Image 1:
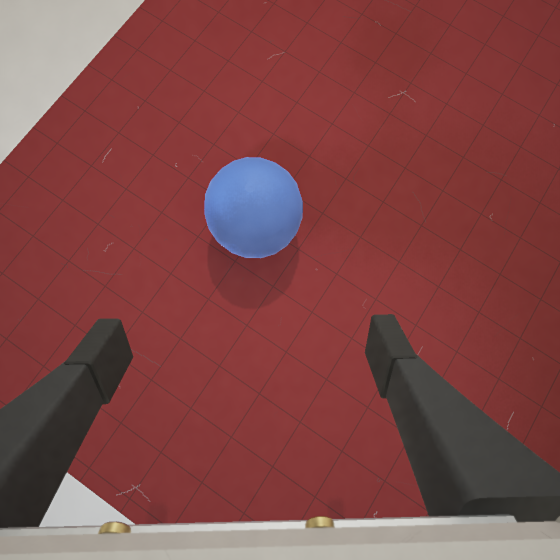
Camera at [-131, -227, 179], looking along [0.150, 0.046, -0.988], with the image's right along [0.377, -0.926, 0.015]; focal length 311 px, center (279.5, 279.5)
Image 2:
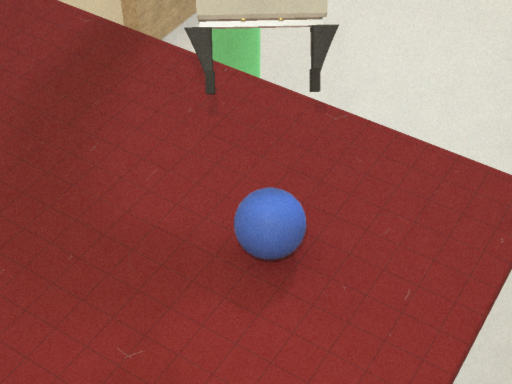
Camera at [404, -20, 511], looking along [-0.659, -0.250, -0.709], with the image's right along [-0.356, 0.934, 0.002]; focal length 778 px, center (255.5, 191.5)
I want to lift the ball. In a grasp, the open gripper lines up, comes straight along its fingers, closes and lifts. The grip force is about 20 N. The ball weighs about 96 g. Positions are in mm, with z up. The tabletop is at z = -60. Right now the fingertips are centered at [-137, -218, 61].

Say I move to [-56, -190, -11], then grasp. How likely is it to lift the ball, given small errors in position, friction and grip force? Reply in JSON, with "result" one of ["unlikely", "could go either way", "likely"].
{"result": "could go either way"}

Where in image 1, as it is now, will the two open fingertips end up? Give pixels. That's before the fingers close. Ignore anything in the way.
[196, 199] and [334, 198]

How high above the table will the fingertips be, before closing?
49 mm
